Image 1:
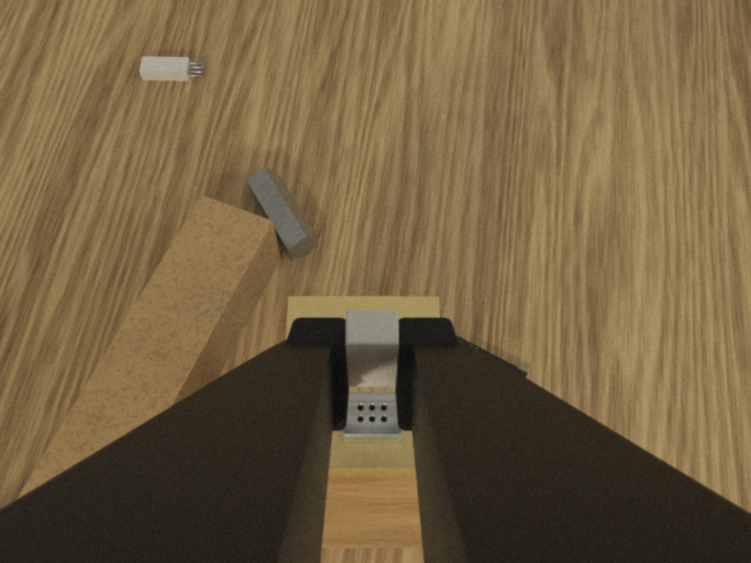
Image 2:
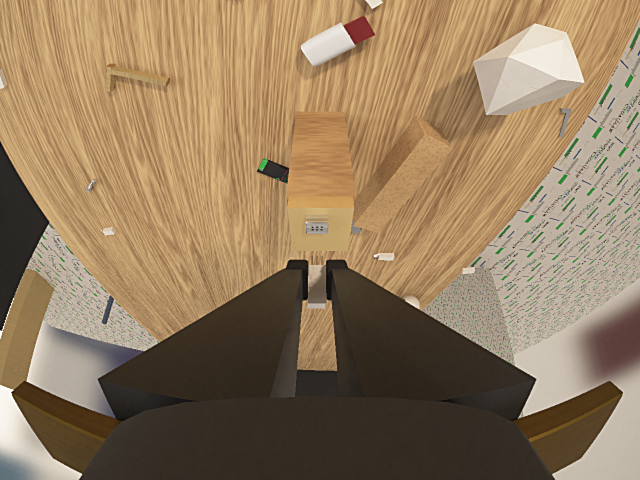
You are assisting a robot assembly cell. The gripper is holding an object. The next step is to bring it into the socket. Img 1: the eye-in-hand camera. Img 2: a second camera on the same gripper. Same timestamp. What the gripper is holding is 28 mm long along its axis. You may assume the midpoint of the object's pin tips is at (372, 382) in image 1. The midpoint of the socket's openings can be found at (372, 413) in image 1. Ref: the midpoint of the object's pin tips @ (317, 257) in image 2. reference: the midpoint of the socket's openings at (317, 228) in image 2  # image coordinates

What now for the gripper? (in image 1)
It's lined up and straight, so push it straight in.

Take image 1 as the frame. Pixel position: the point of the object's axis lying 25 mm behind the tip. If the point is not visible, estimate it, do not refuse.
(372, 332)

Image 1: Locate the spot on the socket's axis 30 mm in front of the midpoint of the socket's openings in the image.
(373, 363)

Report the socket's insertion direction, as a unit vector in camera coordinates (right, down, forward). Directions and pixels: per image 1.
[-0.01, 0.45, 0.89]

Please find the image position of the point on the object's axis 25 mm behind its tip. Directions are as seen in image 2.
(317, 301)

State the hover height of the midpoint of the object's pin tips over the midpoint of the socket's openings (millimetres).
19.2 mm

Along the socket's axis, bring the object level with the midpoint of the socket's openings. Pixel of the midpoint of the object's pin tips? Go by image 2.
(317, 228)

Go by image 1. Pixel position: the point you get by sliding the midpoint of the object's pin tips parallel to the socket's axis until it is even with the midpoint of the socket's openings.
(371, 412)
